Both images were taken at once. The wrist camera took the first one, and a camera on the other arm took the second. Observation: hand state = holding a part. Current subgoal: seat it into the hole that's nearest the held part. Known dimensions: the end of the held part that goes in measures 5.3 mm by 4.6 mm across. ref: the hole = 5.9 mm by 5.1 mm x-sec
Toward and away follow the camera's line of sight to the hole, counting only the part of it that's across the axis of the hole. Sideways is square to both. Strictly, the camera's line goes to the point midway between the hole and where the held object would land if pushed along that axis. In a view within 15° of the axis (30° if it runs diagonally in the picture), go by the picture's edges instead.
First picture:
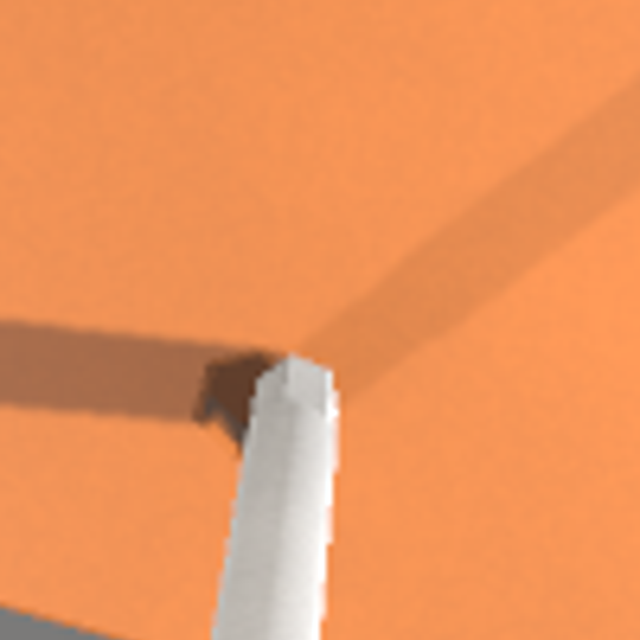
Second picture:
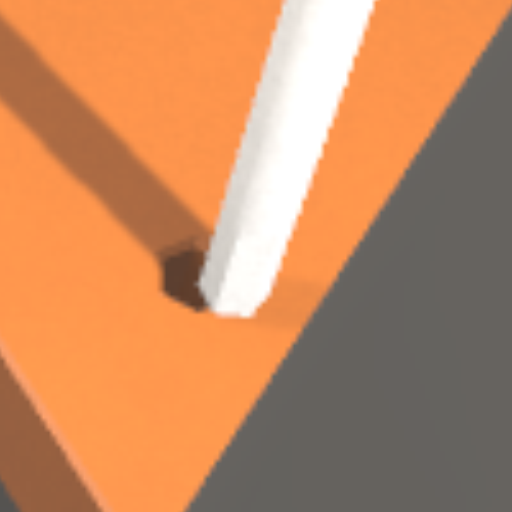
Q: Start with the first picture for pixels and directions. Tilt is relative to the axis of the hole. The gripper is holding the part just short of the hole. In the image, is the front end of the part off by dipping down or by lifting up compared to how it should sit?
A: up
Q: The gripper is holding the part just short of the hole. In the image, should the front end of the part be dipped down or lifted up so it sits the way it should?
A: down
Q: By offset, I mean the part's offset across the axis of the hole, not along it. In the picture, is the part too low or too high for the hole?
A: It's too high in the picture.
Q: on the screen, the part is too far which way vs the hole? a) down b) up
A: b
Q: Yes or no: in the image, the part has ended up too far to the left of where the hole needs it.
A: No
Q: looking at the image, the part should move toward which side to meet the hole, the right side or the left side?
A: the left side
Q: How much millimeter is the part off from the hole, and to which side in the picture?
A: 3.0 mm to the right
